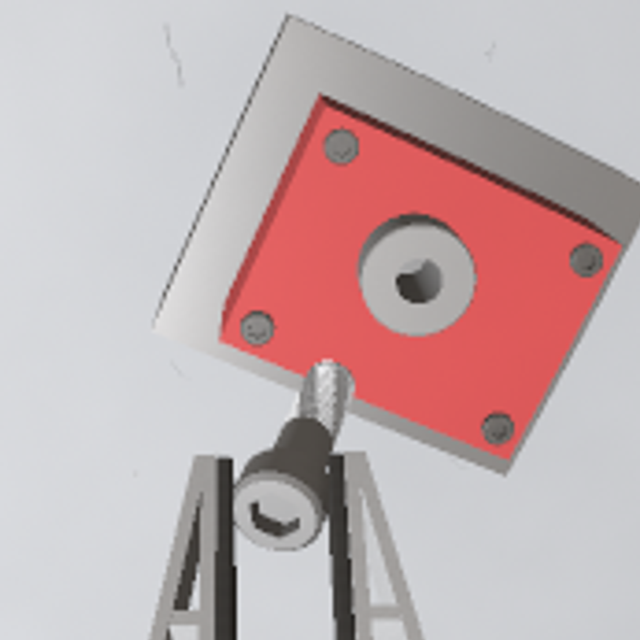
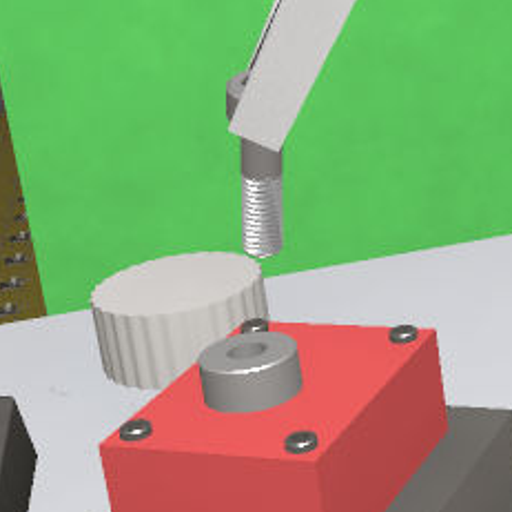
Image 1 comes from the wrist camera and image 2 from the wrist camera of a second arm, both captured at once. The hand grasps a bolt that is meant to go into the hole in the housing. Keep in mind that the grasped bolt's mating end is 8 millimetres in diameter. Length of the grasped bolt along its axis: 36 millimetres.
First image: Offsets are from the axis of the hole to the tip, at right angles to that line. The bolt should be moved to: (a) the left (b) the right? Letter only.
b

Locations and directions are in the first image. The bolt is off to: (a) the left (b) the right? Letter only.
a

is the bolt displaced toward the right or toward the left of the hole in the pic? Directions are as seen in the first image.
toward the left

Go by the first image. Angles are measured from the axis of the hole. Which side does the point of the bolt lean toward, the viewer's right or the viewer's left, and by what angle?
The viewer's right, 16.4°

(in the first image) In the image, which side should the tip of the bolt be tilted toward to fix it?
Left

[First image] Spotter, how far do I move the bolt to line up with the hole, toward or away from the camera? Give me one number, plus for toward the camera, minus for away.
+3 mm

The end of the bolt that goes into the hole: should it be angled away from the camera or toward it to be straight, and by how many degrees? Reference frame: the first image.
Away from the camera, 3.5°

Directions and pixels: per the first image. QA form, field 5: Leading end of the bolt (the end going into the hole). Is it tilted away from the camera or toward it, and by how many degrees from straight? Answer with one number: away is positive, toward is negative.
-3.5°
